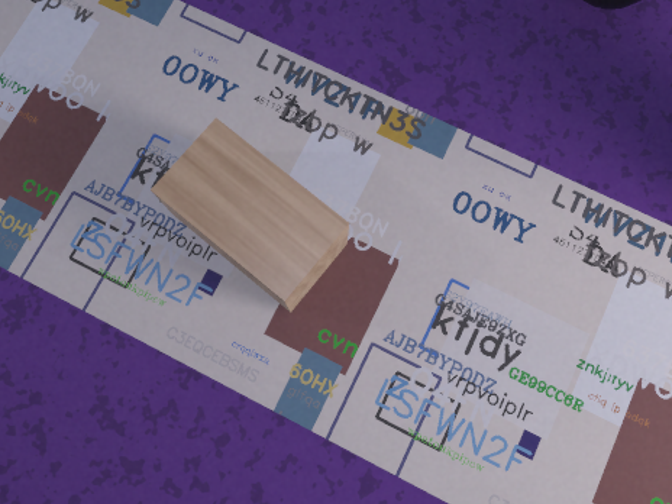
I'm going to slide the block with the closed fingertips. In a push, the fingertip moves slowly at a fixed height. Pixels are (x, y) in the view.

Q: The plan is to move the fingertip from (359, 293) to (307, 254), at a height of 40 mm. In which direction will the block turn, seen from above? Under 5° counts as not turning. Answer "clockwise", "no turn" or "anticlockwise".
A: no turn

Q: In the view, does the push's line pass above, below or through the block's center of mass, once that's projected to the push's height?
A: Through it

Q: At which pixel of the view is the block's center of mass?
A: (254, 218)

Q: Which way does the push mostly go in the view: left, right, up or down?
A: left
